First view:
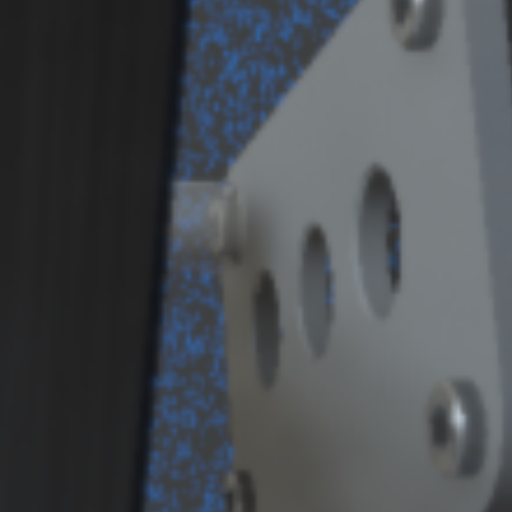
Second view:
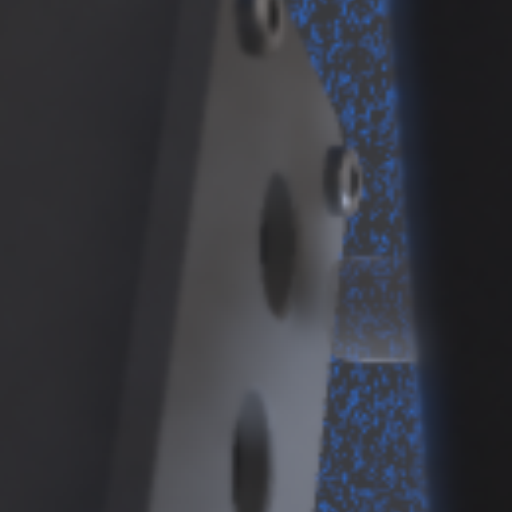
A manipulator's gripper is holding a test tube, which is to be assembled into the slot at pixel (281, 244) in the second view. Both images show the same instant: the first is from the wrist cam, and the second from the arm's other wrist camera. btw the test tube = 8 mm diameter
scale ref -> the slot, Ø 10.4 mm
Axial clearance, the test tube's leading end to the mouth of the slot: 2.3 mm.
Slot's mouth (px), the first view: [264, 328]
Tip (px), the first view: [236, 225]
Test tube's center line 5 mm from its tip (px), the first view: [181, 227]
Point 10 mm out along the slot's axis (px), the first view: [153, 330]
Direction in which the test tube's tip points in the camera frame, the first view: [0.99, -0.03, 0.11]
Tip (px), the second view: [337, 308]
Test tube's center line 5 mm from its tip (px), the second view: [402, 309]
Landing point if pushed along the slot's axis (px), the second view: [308, 307]
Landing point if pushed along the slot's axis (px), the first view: [261, 225]
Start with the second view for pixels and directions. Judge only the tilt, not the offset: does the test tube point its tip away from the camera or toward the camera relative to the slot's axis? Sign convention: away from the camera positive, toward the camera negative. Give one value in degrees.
1.9
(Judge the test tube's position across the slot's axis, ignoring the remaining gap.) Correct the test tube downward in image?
No
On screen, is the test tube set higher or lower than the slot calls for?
lower
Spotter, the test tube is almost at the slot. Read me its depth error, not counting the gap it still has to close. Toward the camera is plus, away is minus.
-8 mm
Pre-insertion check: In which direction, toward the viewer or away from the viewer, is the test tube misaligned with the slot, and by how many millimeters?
Away from the viewer, 8 mm
